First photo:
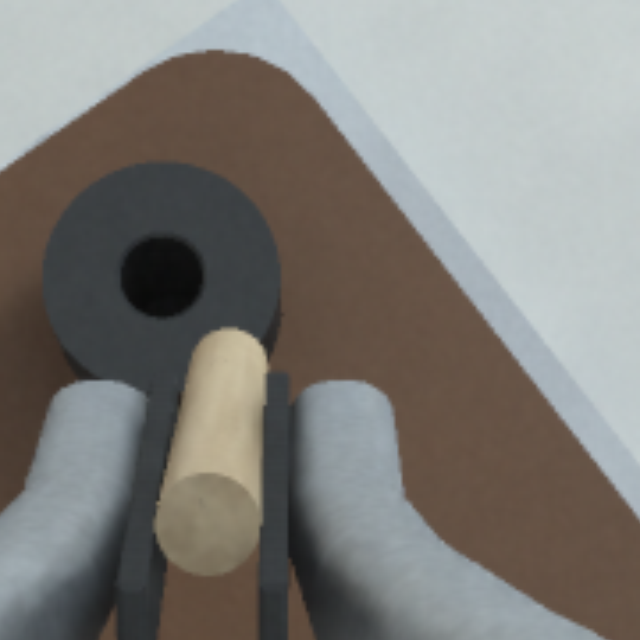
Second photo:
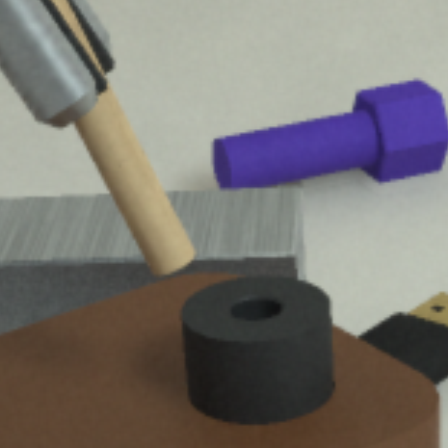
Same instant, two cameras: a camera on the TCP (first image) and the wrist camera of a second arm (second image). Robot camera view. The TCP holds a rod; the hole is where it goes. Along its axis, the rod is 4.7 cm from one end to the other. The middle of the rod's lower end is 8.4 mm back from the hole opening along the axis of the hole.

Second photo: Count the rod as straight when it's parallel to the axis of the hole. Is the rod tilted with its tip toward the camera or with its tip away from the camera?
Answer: It's tilted 2° with its tip toward the camera.
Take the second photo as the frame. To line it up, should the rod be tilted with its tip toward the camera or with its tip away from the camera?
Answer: Tilt it 2° with its tip away from the camera.
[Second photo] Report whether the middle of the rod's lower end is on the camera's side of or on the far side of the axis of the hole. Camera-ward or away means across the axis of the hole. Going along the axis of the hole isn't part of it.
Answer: camera's side
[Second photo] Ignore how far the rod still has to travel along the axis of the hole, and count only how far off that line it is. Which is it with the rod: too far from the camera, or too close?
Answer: Too close to the camera, 4.4 mm.
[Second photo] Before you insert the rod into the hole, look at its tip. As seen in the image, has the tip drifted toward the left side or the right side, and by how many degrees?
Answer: The right side, 21 degrees
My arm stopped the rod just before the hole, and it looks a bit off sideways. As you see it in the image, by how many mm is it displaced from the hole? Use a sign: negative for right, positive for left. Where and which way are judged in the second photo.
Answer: +8.8 mm
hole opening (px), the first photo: (161, 276)
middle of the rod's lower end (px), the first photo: (229, 366)
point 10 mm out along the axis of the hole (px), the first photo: (153, 242)
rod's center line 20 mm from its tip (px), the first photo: (221, 421)
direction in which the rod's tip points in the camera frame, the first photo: [0.00, -0.15, 0.99]
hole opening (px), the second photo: (255, 307)
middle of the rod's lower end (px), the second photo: (173, 262)
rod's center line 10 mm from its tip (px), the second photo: (133, 184)
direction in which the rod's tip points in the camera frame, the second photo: [0.42, 0.77, 0.47]
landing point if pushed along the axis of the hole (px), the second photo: (180, 330)
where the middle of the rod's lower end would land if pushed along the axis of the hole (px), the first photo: (232, 389)
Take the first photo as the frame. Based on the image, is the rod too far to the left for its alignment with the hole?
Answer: No
